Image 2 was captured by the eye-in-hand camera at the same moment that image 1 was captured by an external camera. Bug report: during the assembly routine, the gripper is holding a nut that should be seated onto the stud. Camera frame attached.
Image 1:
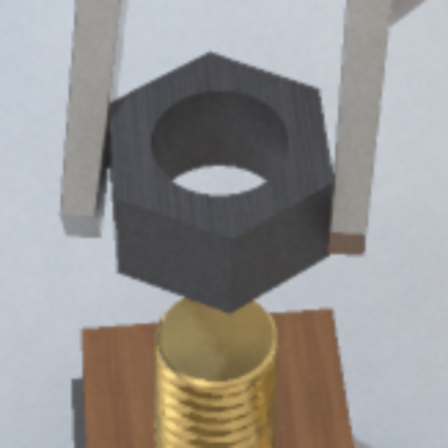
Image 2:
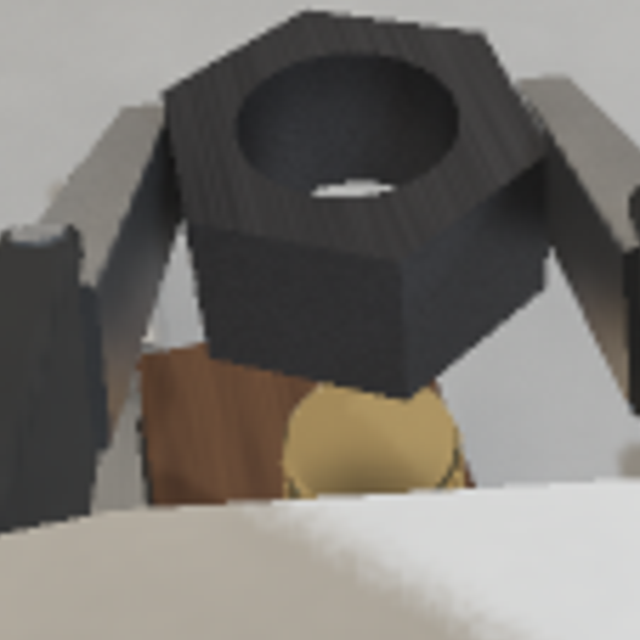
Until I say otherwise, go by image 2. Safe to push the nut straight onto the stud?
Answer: Yes. It's lined up and straight, so guide it straight on.
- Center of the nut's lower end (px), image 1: [218, 217]
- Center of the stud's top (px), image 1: [216, 334]
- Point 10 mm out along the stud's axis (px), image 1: [217, 301]
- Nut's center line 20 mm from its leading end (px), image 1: [219, 143]
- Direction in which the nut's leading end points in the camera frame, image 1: [-0.05, 0.79, 0.62]
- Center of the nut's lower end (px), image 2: [356, 254]
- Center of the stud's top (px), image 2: [370, 439]
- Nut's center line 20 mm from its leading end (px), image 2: [347, 122]
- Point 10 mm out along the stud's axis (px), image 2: [367, 387]
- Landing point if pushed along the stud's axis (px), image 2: [370, 440]
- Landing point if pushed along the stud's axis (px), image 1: [217, 333]
